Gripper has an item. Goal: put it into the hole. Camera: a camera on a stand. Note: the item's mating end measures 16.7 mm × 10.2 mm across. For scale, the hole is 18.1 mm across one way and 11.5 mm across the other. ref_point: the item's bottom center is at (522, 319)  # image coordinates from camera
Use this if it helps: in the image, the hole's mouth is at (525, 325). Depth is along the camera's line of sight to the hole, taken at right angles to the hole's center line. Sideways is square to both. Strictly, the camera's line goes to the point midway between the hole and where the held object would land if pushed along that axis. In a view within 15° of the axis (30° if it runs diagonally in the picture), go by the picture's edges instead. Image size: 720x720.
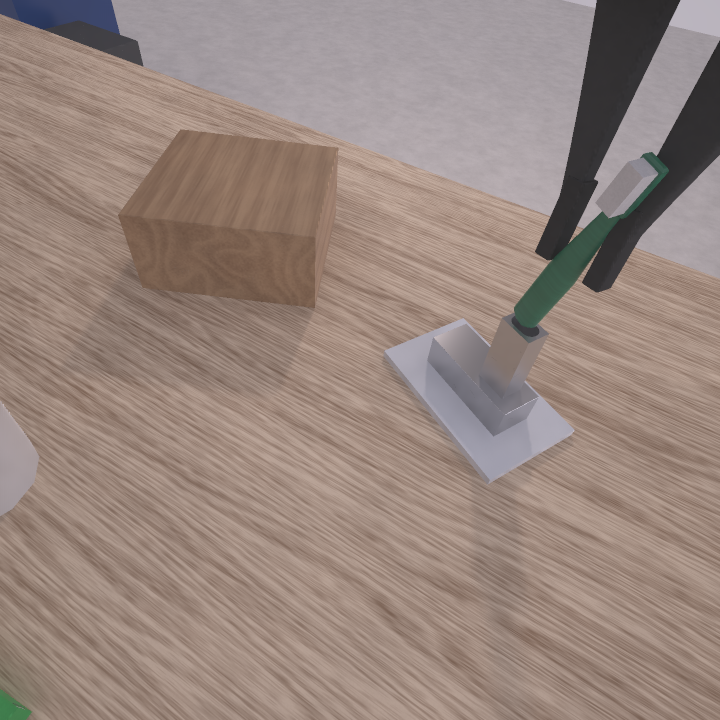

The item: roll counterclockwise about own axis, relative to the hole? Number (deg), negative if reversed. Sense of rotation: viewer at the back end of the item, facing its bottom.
-2
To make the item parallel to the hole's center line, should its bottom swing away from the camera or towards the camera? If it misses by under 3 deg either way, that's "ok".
Towards
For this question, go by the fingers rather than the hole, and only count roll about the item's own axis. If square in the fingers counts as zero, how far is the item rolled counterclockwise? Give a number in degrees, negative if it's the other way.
-5
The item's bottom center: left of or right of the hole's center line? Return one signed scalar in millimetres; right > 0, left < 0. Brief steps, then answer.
Bottom at (522, 319), hole at (525, 325)
Gap along the axis ≈ 2.4 mm
Pushed straight in, it lands at (520, 322)
Its miss has a component of 5.3 px left
Scale that way ≈ 1.8 px/mm
Offset = 5.3 / 1.8 = 2.9 mm
=> -2.9
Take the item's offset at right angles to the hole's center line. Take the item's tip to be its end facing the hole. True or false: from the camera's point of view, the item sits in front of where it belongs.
False
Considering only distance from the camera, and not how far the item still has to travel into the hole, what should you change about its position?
Move it closer to the camera
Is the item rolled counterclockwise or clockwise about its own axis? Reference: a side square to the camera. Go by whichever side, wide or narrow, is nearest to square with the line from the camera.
Clockwise
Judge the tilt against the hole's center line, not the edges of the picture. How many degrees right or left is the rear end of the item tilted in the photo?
11° right.
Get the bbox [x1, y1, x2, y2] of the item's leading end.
[515, 312, 529, 326]
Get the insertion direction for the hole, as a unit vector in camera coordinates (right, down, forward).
[-0.08, 0.65, 0.76]
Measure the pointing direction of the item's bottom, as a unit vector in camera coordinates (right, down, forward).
[-0.19, 0.48, 0.86]
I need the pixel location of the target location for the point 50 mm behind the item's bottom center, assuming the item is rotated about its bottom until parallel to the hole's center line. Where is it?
(554, 247)
